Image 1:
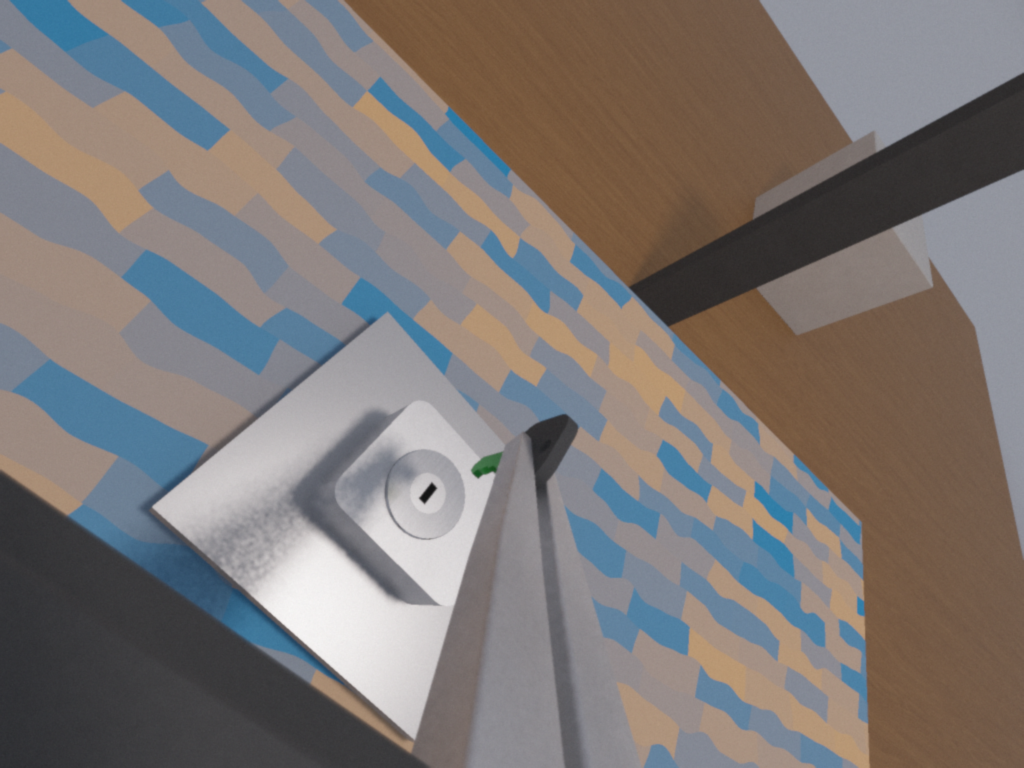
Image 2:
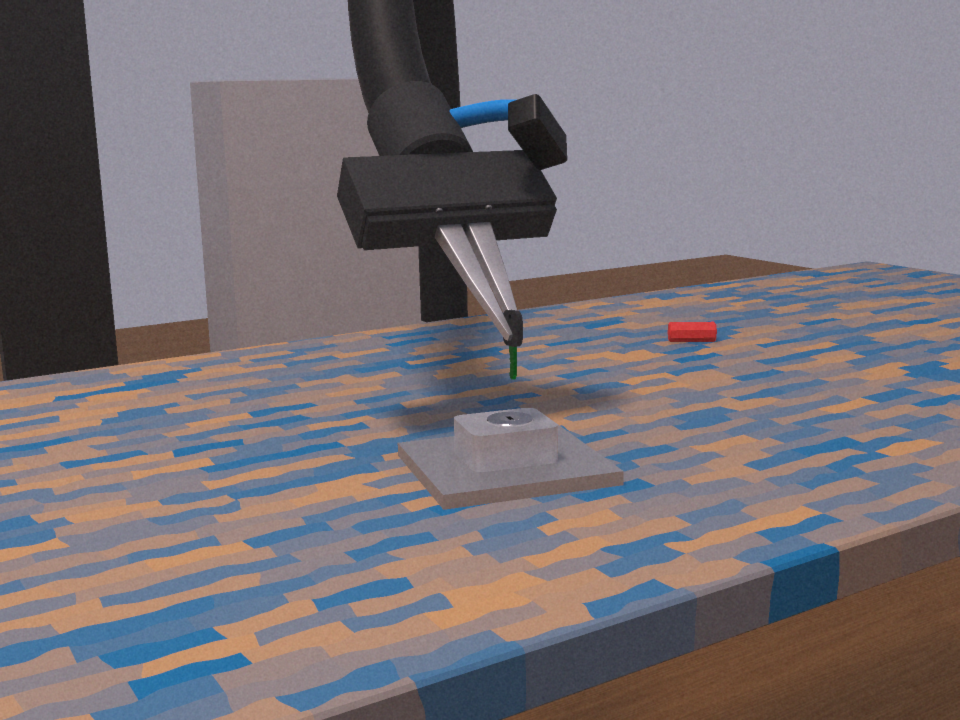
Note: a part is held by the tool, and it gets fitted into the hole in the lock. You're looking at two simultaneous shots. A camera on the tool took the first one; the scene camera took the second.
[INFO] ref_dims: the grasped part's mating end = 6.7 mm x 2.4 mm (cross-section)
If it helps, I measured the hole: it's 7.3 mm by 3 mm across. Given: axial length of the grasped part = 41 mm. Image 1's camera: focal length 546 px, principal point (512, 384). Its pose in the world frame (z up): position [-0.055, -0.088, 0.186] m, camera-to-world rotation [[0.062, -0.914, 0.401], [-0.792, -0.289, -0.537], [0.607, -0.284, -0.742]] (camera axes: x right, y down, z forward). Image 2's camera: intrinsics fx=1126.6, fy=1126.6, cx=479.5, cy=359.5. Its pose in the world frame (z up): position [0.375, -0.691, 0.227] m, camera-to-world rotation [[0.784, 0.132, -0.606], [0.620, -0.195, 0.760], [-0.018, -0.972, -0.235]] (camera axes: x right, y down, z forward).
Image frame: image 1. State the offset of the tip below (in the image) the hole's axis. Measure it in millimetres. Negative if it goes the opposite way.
-2.8
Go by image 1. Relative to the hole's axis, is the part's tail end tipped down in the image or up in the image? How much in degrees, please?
1° down
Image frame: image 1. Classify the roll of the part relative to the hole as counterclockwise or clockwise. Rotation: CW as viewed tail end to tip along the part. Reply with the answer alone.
counterclockwise
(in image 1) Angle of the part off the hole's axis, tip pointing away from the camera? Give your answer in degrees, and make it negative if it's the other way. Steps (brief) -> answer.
Tip at (475, 469)
30 mm back along its center line: (533, 455)
If it were straight, that would be at (543, 449)
The difference has a component of 10.4 px towards the camera
At about 3.05 px/mm, that's 10.4 / 3.05 = 3.4 mm
Its tail end leans asin(3.4 / 30) = 7° that way, so its tip points away from the camera
=> 7
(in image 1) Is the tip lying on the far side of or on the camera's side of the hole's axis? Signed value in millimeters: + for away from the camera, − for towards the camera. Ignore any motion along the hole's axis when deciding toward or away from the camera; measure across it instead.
2.2
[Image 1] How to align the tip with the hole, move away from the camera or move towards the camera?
towards
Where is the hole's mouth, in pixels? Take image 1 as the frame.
(428, 493)
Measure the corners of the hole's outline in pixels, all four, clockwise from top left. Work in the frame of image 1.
(431, 481), (437, 488), (424, 504), (418, 498)
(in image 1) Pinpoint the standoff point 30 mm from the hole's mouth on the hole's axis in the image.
(481, 478)
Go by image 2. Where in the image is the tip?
(513, 379)
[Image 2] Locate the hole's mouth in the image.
(509, 418)
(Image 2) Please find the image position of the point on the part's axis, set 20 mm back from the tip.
(512, 345)
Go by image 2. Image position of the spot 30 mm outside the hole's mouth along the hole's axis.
(509, 369)
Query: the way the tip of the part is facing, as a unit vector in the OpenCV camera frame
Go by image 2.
[0.01, 0.99, 0.12]
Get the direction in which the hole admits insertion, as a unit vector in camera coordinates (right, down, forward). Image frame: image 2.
[0.02, 0.97, 0.23]
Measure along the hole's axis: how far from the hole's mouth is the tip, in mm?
25.0 mm
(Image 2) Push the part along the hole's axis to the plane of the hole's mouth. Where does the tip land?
(513, 419)
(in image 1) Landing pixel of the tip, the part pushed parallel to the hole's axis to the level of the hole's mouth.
(431, 482)
